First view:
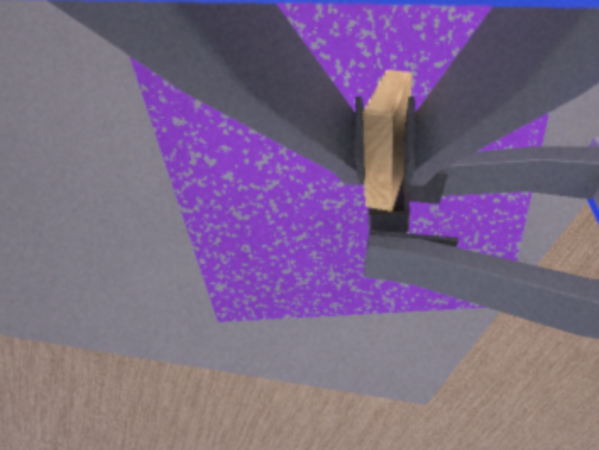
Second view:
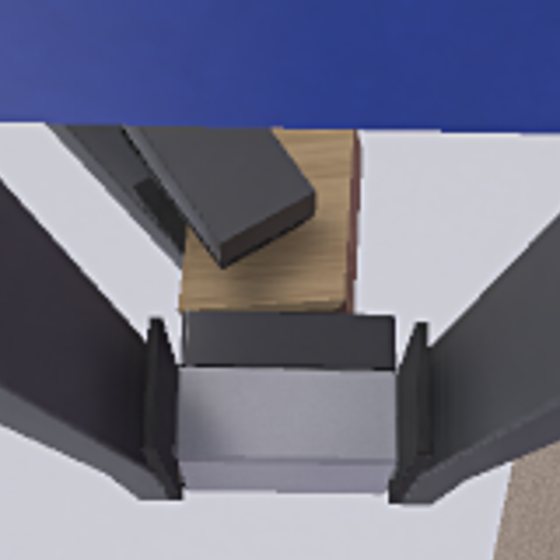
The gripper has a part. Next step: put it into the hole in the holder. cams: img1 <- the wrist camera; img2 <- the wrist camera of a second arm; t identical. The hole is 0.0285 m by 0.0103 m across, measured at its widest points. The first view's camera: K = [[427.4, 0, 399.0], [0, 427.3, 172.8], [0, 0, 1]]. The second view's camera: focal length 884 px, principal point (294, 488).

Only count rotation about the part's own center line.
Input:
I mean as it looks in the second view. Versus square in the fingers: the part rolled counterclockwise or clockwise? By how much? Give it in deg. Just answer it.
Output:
Counterclockwise, 14°
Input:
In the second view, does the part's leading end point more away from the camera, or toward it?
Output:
Toward
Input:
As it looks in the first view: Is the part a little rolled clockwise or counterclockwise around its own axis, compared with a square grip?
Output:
Clockwise
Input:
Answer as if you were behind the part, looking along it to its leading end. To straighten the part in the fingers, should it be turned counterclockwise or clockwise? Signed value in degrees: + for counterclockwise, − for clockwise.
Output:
14
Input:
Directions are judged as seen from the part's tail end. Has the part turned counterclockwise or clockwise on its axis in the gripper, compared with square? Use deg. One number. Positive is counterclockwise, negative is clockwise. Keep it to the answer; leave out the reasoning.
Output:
-14
